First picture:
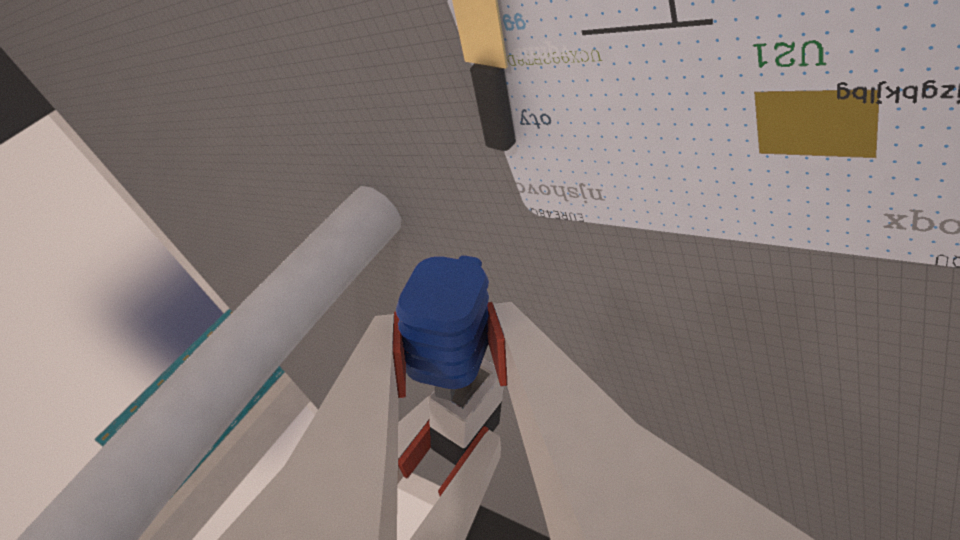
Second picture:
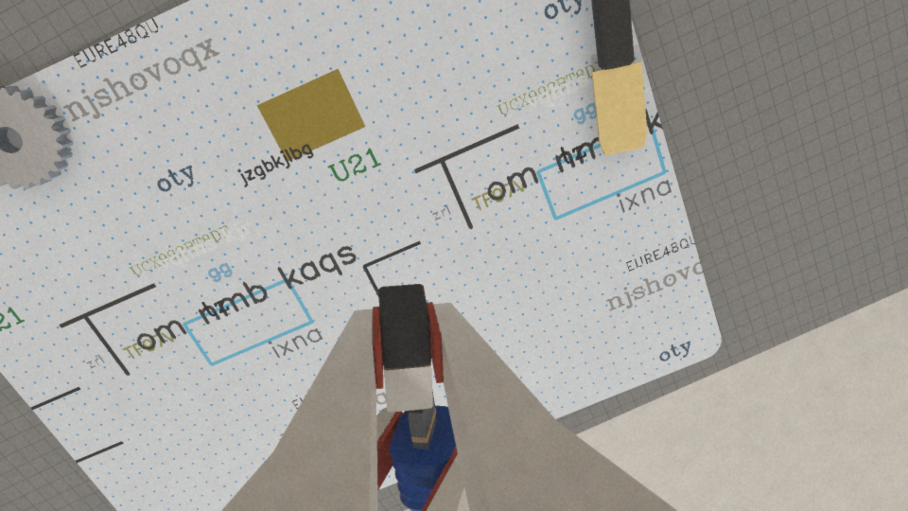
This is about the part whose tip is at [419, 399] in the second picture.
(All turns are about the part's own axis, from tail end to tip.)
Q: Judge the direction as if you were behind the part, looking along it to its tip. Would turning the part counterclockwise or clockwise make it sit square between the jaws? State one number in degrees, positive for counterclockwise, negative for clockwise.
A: +23

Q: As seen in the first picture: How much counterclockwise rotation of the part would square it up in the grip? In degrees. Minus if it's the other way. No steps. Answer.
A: +23

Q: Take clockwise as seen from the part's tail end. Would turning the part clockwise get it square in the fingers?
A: no
